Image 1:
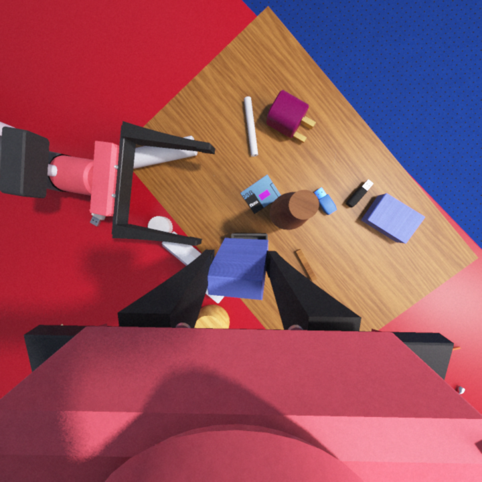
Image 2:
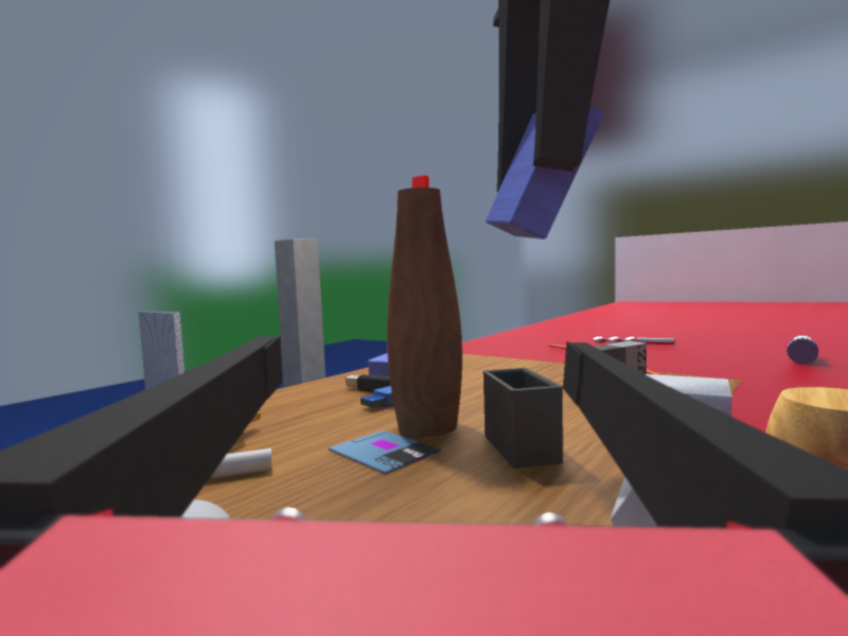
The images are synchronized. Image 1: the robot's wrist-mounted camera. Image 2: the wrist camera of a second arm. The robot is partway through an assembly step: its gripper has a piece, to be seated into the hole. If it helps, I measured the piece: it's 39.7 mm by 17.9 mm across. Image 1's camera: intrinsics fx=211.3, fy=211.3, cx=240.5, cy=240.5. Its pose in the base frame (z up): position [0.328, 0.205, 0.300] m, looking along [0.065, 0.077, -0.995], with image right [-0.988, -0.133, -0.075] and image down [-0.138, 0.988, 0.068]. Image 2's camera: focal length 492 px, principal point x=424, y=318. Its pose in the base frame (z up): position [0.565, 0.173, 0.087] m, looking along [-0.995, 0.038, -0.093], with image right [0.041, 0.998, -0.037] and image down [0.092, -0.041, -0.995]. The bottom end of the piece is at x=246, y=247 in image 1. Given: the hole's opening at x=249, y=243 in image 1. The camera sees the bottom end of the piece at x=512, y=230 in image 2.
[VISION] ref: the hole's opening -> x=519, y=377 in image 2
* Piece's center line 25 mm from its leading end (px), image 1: x=241, y=262
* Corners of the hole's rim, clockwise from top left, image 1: x=233, y=235, x=265, y=236, x=265, y=250, x=233, y=250
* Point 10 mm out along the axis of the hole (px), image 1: x=249, y=243
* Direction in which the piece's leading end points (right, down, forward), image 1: [0.18, -0.48, 0.86]
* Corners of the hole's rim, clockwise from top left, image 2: x=488, y=371, x=522, y=368, x=555, y=385, x=515, y=388
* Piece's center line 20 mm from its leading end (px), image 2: x=531, y=190
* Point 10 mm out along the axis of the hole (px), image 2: x=519, y=357
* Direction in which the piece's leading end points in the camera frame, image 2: [-0.40, 0.91, 0.12]
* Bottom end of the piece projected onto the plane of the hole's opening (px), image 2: x=515, y=378
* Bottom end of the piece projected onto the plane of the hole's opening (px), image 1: x=249, y=241

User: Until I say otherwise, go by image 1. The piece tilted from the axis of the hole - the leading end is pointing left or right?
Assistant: Right

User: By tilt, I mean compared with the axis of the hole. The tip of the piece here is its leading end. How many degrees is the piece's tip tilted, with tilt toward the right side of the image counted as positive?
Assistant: 7°

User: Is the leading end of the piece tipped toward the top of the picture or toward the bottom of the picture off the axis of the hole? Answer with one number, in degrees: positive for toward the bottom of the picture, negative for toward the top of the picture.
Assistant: -25

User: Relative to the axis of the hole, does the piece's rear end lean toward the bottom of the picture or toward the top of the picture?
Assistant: Down

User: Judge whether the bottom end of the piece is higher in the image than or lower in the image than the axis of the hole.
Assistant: Higher

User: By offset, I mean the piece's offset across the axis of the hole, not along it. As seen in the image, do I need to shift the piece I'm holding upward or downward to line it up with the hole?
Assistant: downward

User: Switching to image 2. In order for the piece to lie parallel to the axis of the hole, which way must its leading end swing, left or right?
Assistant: Right

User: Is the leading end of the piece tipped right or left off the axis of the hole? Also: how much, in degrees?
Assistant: 26° left
